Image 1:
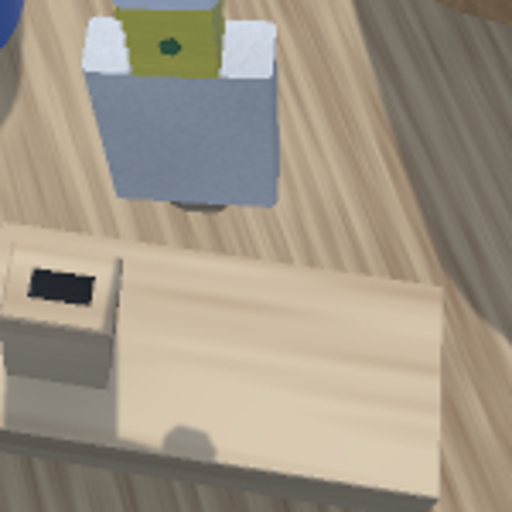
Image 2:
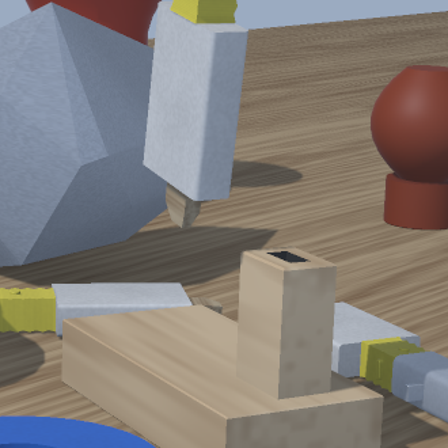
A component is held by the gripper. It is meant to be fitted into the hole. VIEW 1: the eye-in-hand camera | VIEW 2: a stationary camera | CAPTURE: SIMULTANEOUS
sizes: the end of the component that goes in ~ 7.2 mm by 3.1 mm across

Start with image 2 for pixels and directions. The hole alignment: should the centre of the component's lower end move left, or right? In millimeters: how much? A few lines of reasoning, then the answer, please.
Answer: Bottom at [180, 223], hole at [288, 256]
Gap along the axis ≈ 3.4 mm
Pushed straight in, it lands at [180, 242]
Its miss has a component of 108.7 px left
Scale that way ≈ 5.73 px/mm
Offset = 108.7 / 5.73 = 19.0 mm
Final answer: 19.0 mm right

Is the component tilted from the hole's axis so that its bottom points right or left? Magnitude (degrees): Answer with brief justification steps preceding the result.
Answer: Bottom at [180, 223]
30 mm back along its center line: [198, 58]
If it were straight, that would be at [185, 52]
The difference has a component of 13.3 px right
At about 5.86 px/mm, that's 13.3 / 5.86 = 2.3 mm
Its back end leans asin(2.3 / 30) = 4° that way, so its bottom points left
Final answer: 4° left

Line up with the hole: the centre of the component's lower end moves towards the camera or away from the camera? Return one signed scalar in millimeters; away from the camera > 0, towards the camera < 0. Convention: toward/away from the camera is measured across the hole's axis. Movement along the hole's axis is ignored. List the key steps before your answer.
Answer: Image 2: bottom at [180, 223], hole at [288, 256]
Image 1: bottom at [201, 206], hole at [61, 287]
Let g be the gap along the axis, d the offset away from image 2's camera, and s the offset to the right in image 2
s ≈ -19.0 mm
In image 2 it looks 5.0 mm out along the axis: 0.97 g + 0.22 d + 0.01 s = 5.0
In image 1 it looks 18.2 mm across the axis (right is positive): 0.77 d - 0.63 s = 18.2
Solving: g = 3.5 mm, d = 8.1 mm
Final answer: -8.1

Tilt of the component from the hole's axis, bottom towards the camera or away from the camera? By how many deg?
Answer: 8° away

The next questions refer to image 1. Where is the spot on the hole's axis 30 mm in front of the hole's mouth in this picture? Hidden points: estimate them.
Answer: [60, 182]

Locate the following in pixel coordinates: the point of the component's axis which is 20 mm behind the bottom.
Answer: [190, 129]

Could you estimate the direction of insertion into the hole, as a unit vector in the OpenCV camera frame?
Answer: [0.00, 0.49, 0.87]

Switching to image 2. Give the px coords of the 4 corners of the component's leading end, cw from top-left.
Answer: [171, 220], [179, 219], [189, 227], [181, 227]

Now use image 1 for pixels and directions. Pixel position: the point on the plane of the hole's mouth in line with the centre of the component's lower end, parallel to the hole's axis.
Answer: [199, 217]
